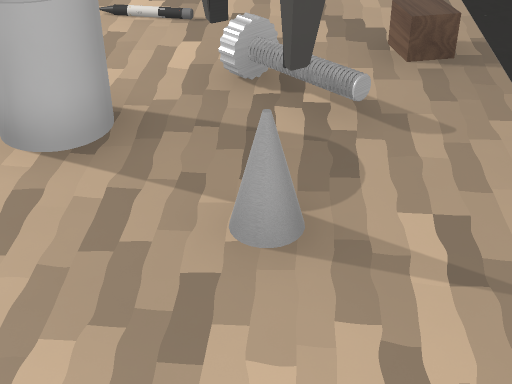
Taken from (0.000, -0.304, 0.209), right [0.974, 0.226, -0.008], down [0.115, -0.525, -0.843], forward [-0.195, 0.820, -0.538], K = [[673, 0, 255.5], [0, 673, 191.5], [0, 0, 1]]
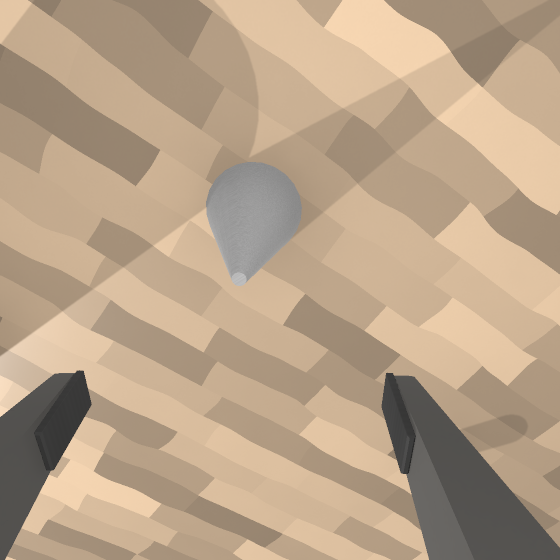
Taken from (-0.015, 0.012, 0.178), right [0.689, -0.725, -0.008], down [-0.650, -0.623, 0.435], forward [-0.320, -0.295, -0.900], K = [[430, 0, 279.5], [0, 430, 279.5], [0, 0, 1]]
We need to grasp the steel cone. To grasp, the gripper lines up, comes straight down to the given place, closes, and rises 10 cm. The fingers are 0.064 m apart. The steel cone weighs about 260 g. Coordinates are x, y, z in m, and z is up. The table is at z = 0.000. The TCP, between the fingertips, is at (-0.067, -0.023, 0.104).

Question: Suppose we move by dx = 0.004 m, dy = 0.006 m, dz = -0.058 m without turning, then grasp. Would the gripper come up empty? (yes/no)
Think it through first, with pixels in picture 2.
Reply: Open fingertips: (150, 255) and (343, 256)
Their height above the table: 0.046 m
Way in: clear.
The fingers overlap it by 0.021 m from their tips.
Width at the pads: 0.014 m
Once gripped, the pads press on it about 15° from head-on.
Weight: about 260 g
Center of mass: (250, 224), 0.002 m horizontally from the middle of where it's gripped
The pads can hold that.
Answer: no

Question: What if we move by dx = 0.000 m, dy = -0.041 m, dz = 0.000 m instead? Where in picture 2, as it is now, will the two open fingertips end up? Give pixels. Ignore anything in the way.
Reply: (232, 479) and (493, 481)

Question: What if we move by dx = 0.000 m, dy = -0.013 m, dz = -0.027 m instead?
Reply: (166, 348) and (392, 350)
